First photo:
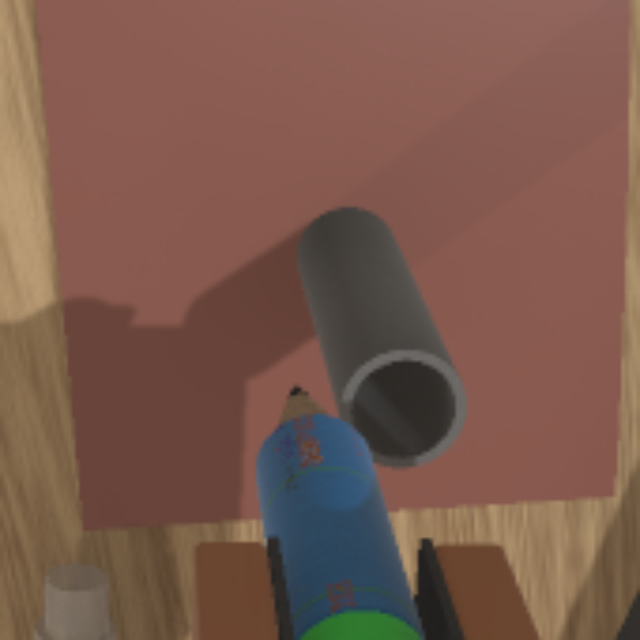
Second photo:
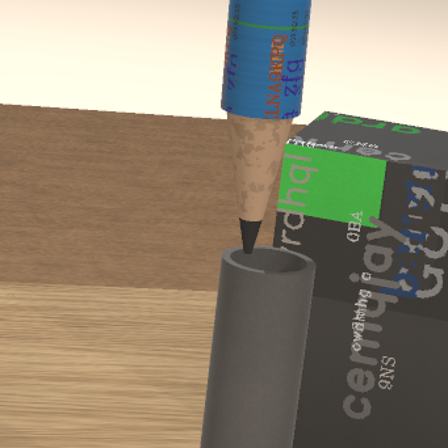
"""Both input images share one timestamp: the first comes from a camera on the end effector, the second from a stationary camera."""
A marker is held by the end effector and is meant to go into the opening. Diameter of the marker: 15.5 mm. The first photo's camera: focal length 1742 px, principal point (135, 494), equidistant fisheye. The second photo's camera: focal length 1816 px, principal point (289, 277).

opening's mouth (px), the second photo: (268, 259)
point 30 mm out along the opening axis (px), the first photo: (434, 495)
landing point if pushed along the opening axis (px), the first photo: (293, 375)
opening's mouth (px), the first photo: (403, 409)
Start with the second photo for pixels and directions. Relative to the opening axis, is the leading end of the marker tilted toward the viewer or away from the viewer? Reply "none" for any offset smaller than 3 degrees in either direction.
none
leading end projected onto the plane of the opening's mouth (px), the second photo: (244, 282)
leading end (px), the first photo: (296, 390)
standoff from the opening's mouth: 6 mm
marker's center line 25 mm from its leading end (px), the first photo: (311, 457)
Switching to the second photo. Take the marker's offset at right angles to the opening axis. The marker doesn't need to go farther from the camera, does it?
Yes, it does.
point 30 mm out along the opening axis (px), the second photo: (286, 119)
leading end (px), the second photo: (247, 252)
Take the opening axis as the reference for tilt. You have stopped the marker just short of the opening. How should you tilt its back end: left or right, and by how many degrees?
Right, 2°
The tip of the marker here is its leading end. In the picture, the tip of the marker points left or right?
right
